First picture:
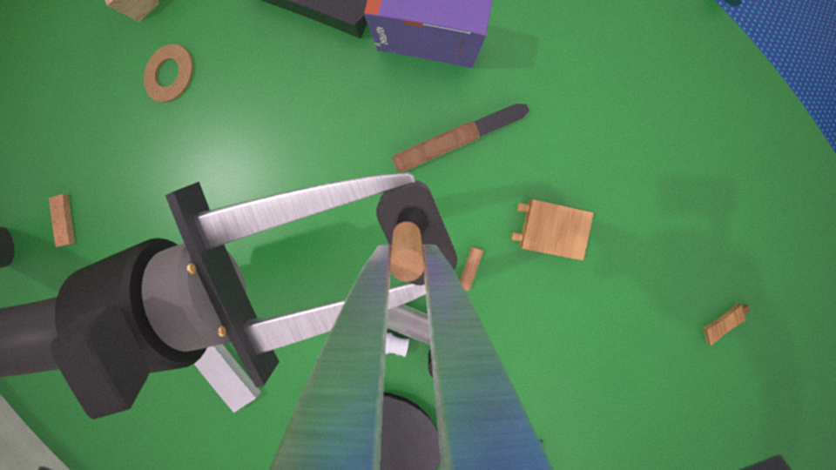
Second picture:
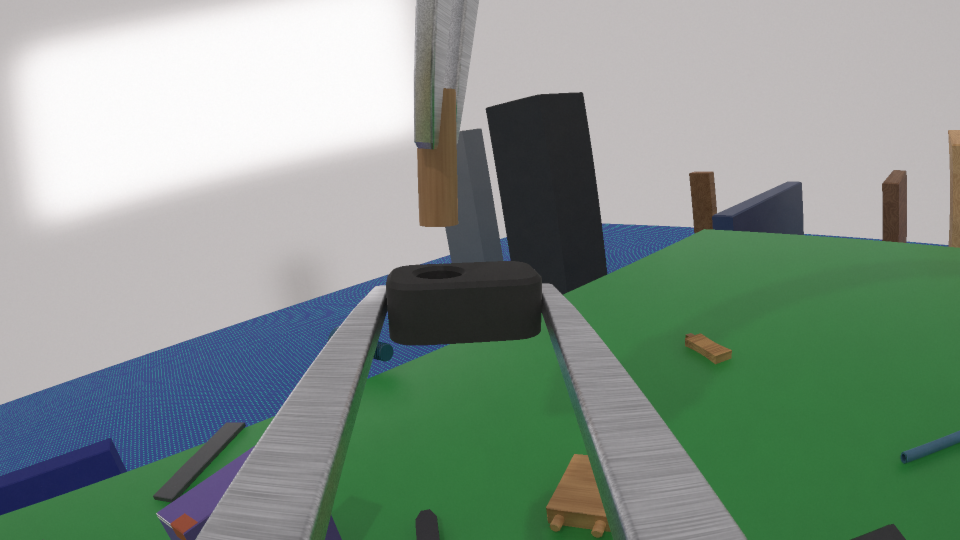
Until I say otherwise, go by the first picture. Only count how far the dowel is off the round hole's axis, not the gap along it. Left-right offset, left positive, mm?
2.5 mm

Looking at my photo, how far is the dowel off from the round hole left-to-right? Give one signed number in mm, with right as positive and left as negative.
-2.5 mm

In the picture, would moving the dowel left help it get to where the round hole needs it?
No

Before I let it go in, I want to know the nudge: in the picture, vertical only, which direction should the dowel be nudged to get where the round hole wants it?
Up

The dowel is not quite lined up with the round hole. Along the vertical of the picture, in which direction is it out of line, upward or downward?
Downward
